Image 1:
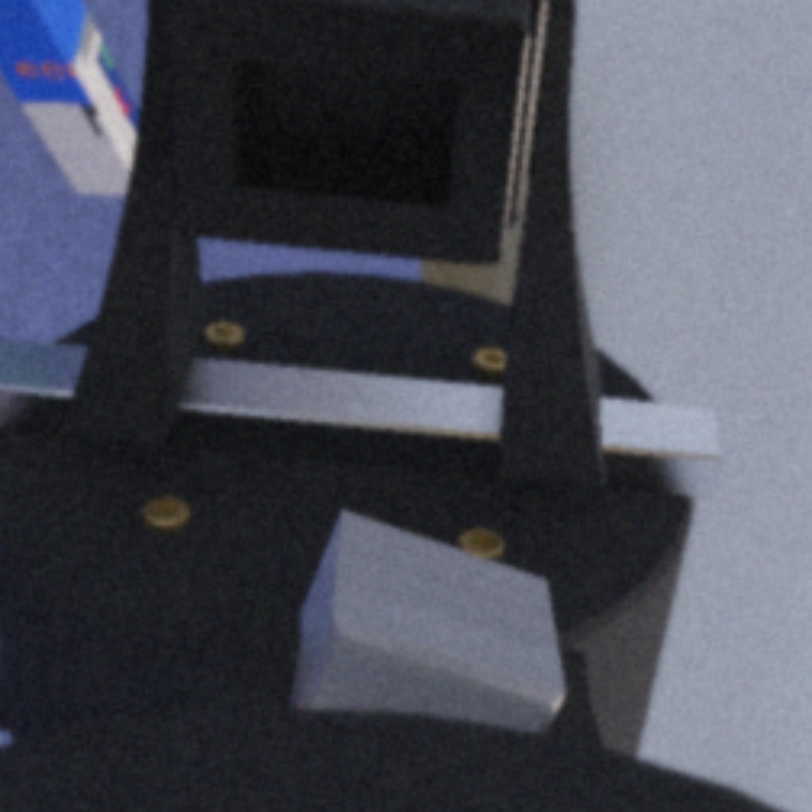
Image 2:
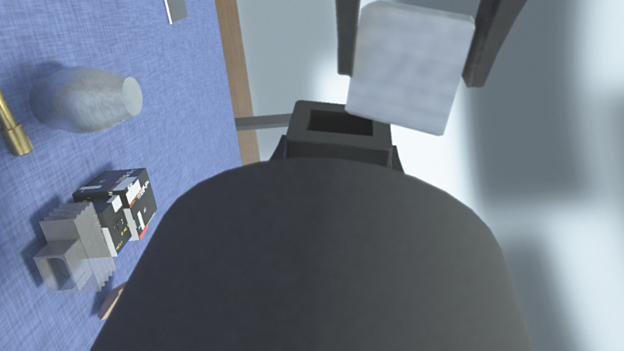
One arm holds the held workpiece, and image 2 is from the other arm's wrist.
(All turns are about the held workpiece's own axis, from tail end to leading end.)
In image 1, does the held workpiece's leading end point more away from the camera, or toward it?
away
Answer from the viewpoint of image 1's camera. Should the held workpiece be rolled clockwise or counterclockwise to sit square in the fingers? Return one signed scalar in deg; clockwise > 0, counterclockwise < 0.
-16
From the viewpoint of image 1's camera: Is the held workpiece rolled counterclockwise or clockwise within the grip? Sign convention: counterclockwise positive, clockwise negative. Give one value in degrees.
-16
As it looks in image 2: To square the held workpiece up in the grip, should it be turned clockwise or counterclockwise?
counterclockwise
